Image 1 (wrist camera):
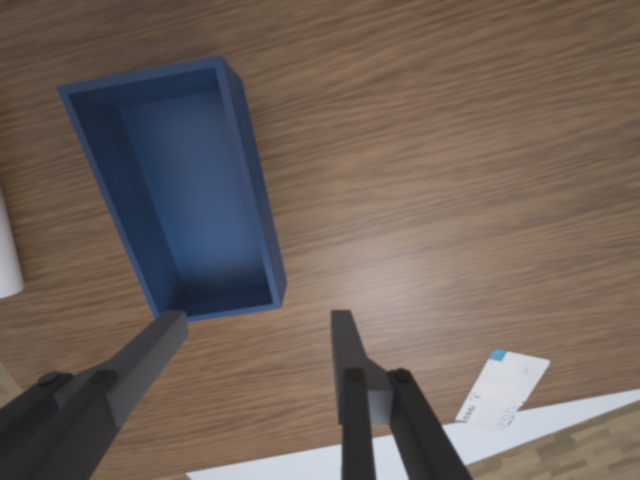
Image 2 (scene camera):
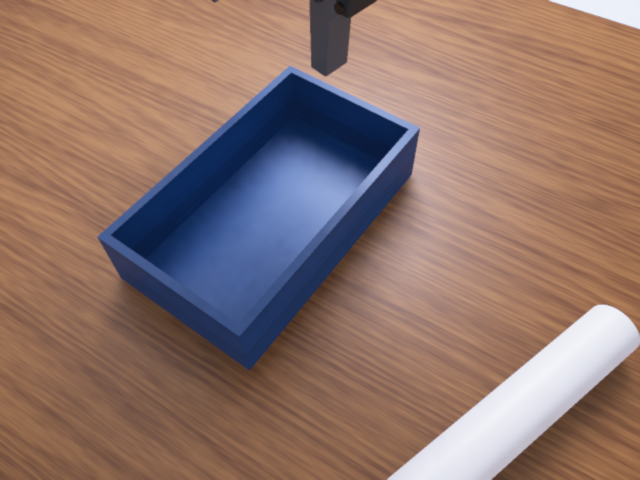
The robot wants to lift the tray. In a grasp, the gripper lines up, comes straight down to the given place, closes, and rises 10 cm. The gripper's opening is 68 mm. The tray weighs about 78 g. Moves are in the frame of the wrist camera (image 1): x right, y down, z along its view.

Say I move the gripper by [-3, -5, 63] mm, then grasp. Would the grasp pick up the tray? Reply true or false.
false

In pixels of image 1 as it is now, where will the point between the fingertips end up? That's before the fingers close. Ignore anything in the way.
[276, 287]
